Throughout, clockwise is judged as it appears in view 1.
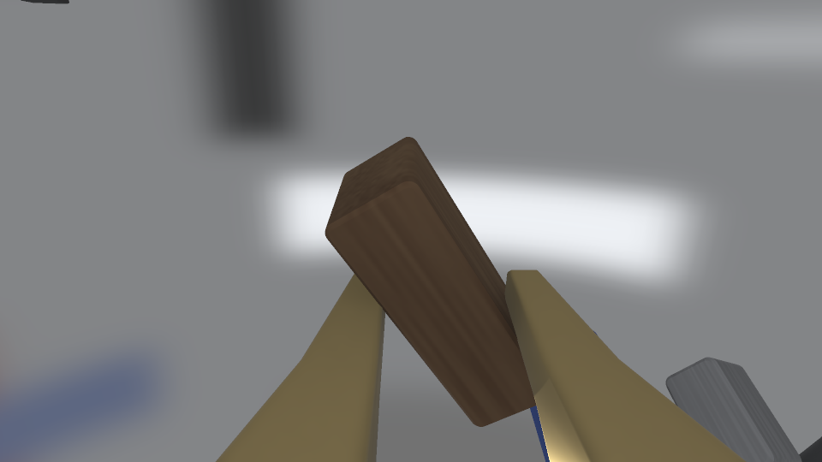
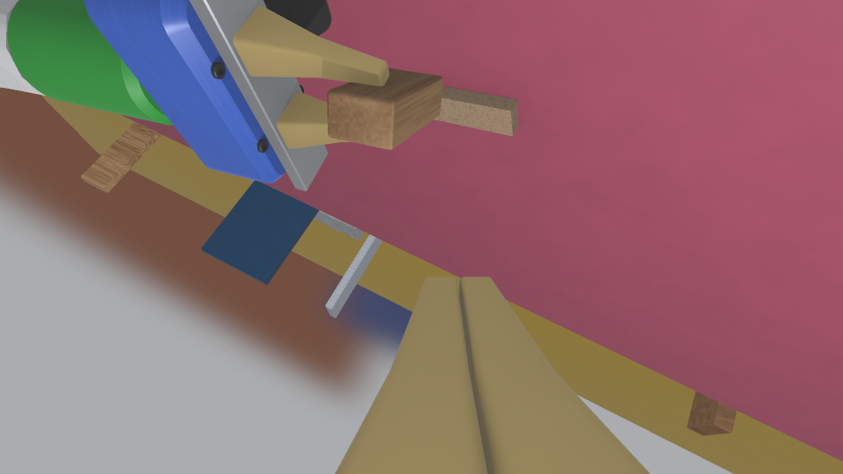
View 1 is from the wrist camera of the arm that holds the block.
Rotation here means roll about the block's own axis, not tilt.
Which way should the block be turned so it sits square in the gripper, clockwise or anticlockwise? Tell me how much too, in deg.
Clockwise, 31°
